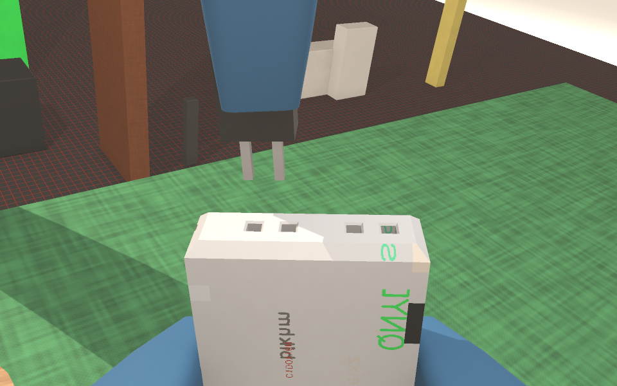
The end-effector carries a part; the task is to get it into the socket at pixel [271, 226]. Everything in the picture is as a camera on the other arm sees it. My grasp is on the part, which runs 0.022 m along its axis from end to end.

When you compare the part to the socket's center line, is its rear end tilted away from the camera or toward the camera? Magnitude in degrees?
toward, 1°

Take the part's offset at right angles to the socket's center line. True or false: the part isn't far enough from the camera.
False

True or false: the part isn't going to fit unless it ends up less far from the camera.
True

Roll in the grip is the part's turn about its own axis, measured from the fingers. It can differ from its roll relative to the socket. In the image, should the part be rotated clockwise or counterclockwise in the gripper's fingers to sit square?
counterclockwise

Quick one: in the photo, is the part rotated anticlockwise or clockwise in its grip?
It's rotated clockwise in its grip.

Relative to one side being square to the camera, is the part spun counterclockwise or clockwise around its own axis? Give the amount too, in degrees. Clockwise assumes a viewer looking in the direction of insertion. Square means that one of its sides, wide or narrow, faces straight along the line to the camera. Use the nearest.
clockwise, 11°

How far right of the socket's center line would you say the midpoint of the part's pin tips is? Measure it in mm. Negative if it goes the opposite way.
-0.7

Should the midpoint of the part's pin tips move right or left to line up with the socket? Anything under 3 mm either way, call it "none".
none
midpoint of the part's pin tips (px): [264, 177]
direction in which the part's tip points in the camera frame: [0.03, 0.85, 0.52]
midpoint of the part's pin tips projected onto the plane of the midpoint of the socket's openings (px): [265, 188]
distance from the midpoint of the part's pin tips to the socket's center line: 11.3 mm
